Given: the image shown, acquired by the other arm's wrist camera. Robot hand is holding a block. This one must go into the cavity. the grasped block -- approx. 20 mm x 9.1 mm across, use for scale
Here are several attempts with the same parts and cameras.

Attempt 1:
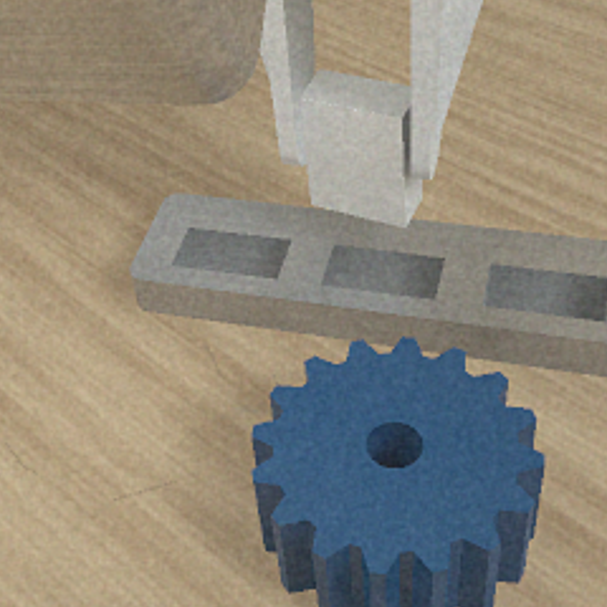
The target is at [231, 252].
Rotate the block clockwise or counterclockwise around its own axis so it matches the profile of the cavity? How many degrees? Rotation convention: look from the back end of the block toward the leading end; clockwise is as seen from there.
counterclockwise, 11 deg

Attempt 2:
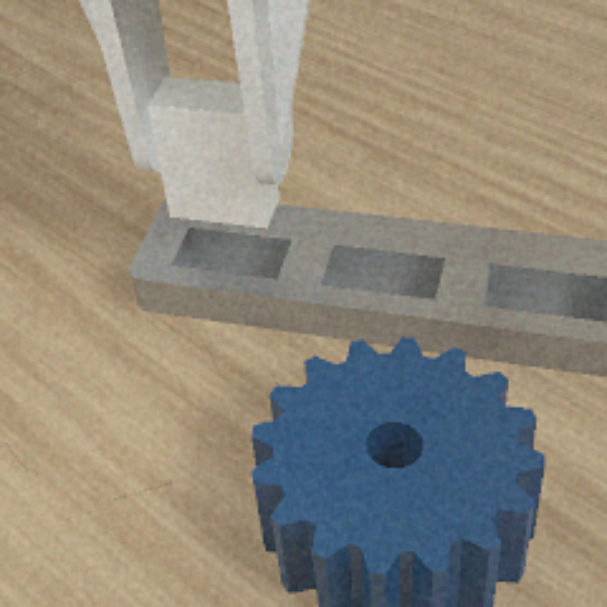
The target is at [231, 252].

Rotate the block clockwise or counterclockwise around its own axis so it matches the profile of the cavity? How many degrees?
0 deg

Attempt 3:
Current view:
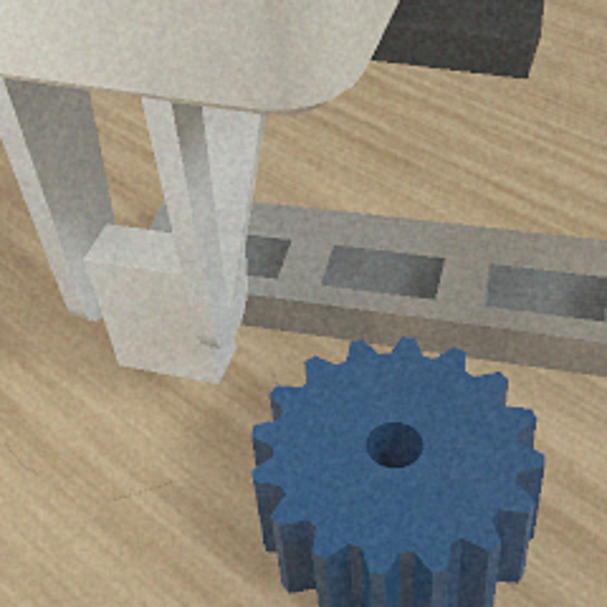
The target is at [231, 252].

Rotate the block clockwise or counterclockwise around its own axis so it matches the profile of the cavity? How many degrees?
counterclockwise, 4 deg

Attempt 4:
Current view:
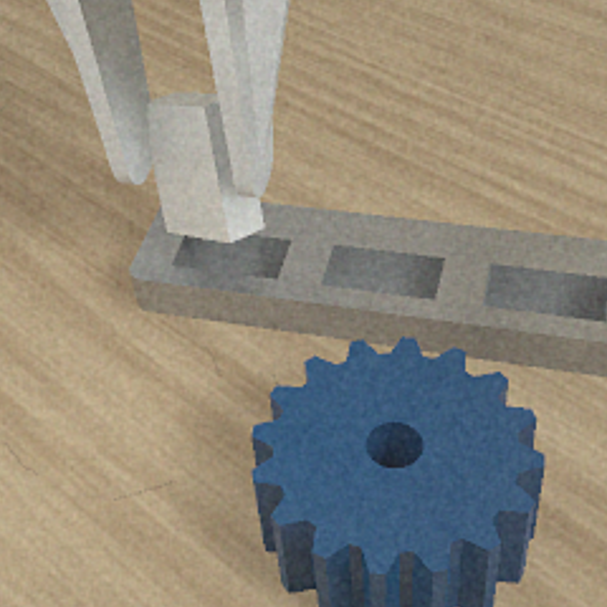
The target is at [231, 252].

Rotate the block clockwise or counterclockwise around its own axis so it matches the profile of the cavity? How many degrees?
counterclockwise, 28 deg

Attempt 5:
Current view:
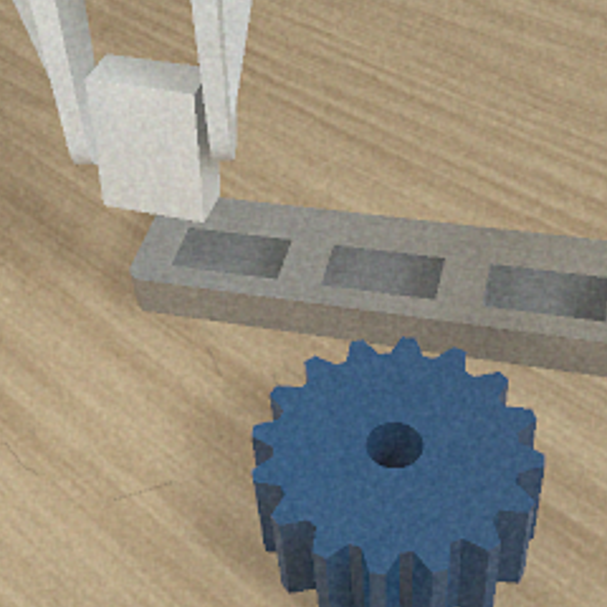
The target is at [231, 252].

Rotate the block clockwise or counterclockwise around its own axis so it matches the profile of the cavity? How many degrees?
counterclockwise, 2 deg

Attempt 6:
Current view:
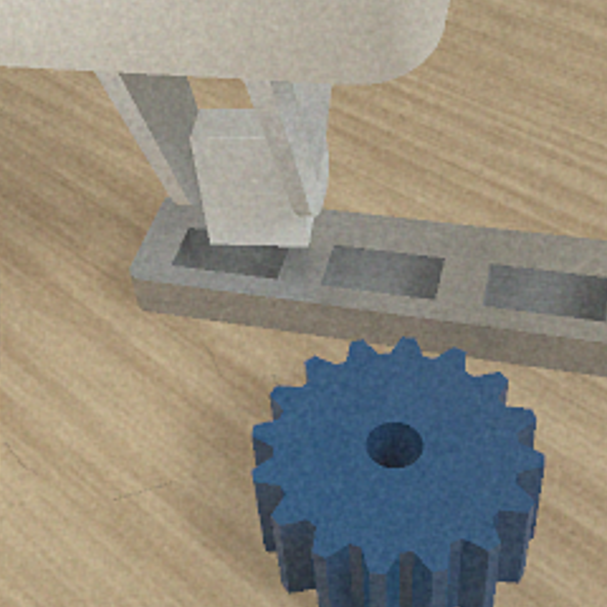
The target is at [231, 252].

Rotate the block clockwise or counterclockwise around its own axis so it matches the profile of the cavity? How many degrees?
clockwise, 7 deg

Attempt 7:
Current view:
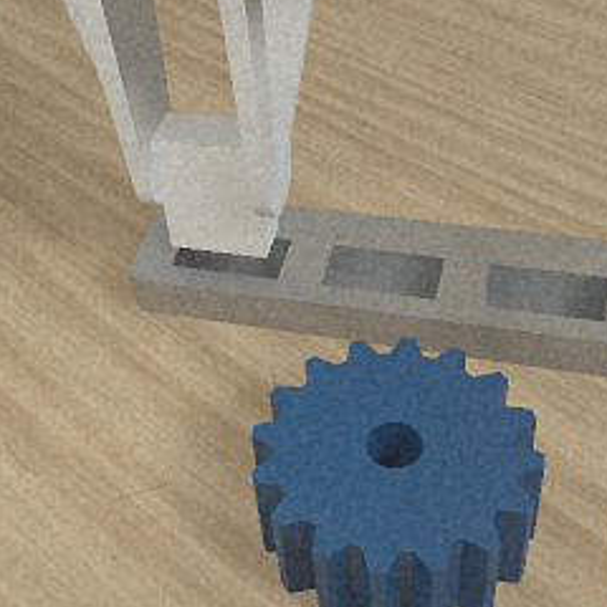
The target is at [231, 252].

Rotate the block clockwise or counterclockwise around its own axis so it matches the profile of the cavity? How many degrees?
0 deg

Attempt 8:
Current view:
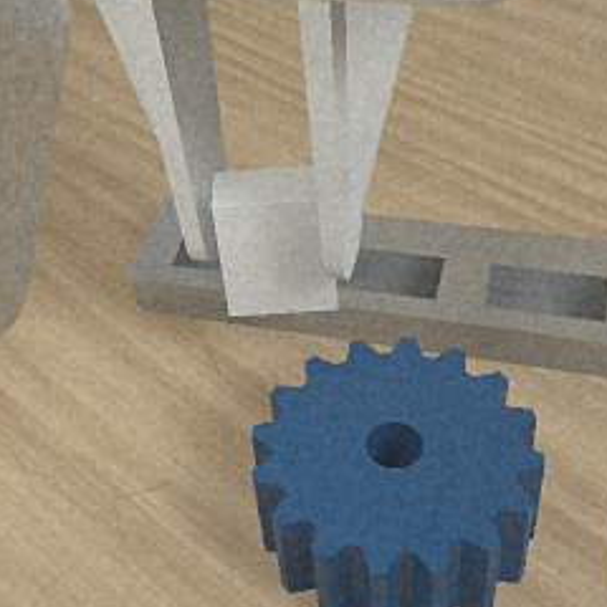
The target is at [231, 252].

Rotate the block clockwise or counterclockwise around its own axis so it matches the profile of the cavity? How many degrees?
clockwise, 16 deg
